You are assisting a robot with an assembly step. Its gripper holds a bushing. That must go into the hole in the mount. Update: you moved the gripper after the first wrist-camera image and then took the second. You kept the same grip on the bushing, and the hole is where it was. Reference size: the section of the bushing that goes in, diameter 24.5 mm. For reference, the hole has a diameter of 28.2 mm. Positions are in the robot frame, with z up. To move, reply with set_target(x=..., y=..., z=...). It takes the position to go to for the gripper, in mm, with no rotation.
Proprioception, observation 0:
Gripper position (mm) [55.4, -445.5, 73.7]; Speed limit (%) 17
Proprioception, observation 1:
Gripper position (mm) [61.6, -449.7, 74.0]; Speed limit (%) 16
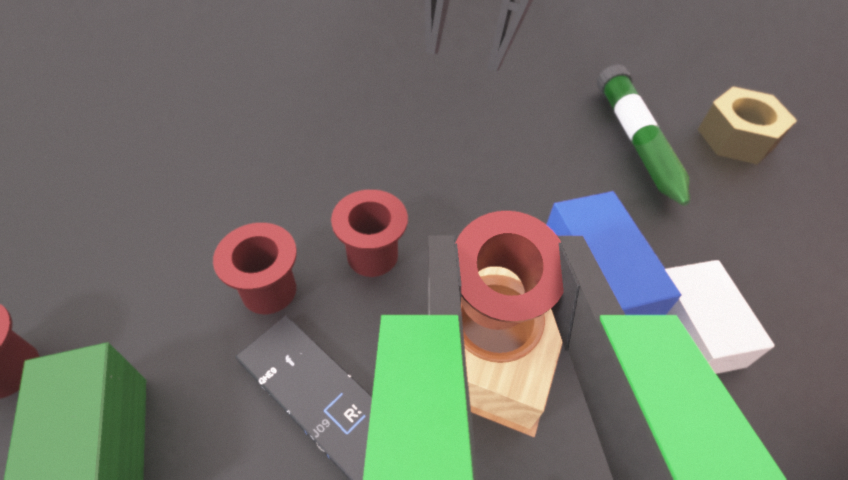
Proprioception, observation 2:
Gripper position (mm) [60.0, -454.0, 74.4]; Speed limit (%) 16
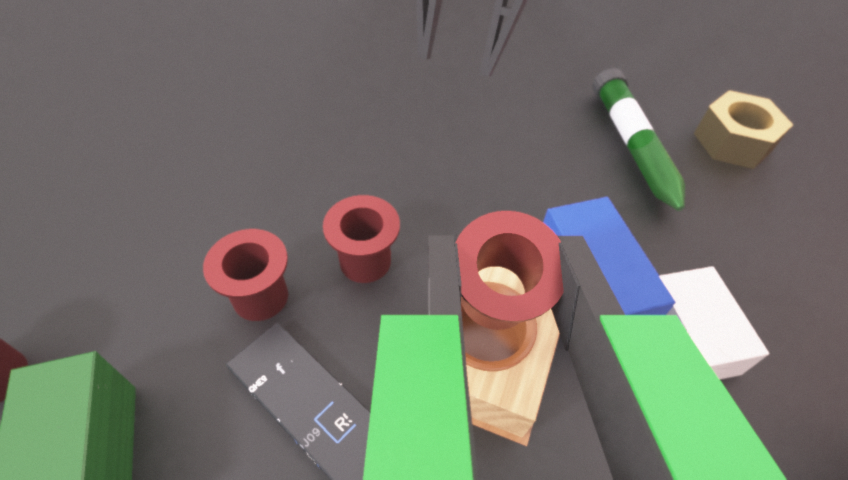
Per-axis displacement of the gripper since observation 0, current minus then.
[4.6, -8.5, 0.7]
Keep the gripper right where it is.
set_target(x=60.0, y=-454.0, z=74.4)
